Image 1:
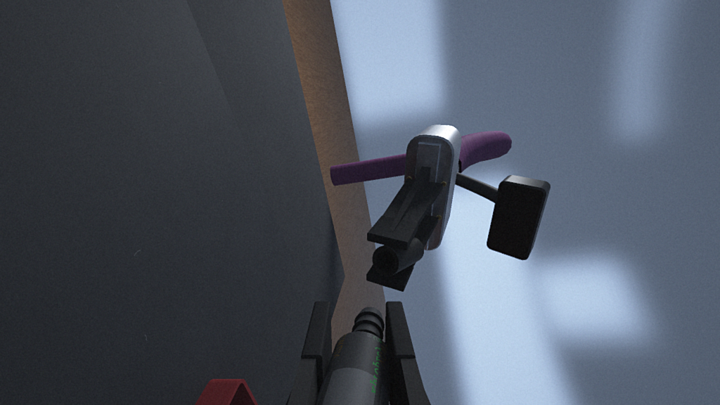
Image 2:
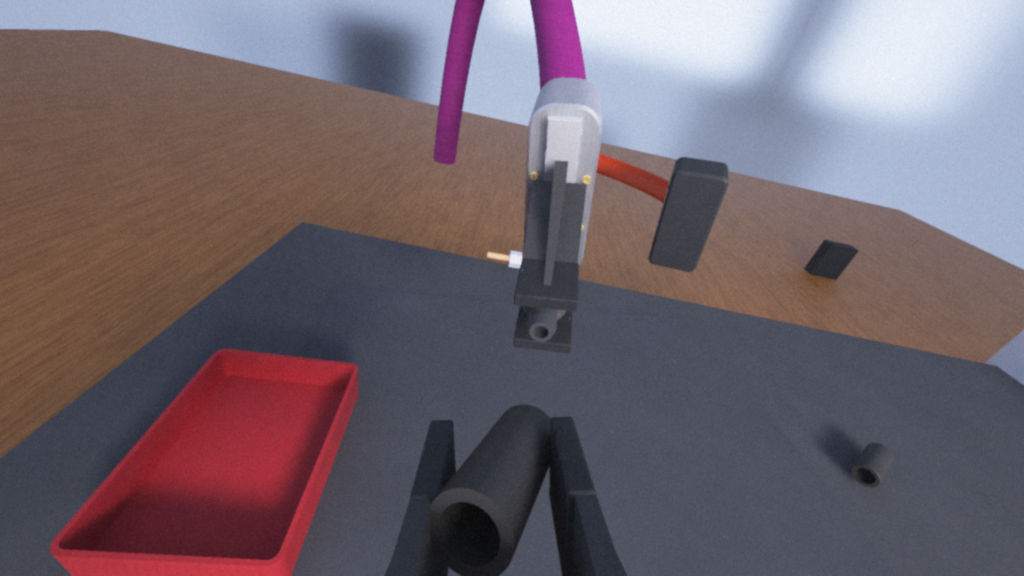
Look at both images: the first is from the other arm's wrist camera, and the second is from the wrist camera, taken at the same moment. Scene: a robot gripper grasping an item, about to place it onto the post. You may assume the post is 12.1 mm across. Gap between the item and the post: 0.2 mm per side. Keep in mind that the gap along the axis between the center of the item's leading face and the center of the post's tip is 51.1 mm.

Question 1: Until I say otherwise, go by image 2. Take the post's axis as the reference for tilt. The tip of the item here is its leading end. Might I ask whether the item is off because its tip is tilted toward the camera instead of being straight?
No
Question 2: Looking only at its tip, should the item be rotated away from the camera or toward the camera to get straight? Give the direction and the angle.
Toward the camera, 23°
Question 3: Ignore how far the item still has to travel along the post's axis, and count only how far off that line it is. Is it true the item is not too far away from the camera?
Yes
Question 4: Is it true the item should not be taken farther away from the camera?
No
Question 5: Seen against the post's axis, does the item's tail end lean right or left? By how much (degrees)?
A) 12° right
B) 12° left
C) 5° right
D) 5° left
B
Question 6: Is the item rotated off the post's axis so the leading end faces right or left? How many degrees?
right, 12°
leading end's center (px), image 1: (385, 261)
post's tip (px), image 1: (370, 316)
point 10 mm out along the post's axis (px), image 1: (373, 302)
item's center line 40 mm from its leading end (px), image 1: (411, 249)
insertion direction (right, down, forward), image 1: [-0.18, 0.24, -0.95]
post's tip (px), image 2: (541, 332)
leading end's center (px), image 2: (527, 434)
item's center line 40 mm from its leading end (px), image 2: (471, 529)
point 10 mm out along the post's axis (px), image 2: (539, 348)
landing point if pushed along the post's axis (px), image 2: (541, 329)
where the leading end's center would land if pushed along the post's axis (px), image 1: (374, 317)
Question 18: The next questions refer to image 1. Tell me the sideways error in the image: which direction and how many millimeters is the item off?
Right, 2 mm
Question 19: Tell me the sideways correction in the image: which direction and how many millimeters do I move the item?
Left, 2 mm
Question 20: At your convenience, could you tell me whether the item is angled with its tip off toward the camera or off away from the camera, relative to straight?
Toward
